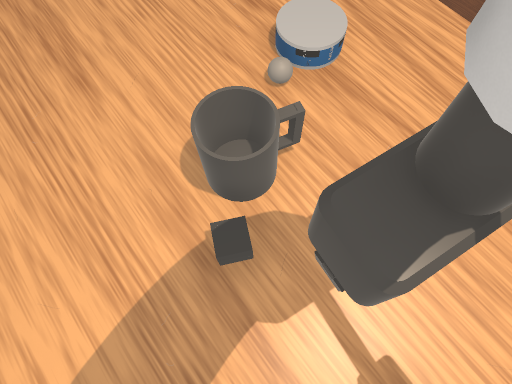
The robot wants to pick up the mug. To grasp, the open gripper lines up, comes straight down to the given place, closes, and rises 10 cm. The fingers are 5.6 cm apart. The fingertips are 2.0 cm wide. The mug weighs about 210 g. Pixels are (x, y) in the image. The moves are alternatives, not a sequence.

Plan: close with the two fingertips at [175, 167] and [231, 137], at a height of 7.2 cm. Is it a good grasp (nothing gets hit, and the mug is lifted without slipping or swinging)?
Yes

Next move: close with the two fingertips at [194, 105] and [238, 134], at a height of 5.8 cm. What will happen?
It's held firmly, and lifts cleanly.

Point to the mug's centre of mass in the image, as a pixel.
[244, 149]

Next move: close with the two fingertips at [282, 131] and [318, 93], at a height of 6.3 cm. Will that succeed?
No.

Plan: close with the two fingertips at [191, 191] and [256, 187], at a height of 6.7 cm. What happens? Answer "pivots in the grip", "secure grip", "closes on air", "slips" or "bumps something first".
closes on air

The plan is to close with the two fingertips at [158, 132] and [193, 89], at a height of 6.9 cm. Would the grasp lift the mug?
No.

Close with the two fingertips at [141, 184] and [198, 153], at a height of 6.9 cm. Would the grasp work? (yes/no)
no

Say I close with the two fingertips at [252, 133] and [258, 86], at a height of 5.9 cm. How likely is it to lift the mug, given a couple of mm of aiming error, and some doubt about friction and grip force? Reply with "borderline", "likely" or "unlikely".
likely
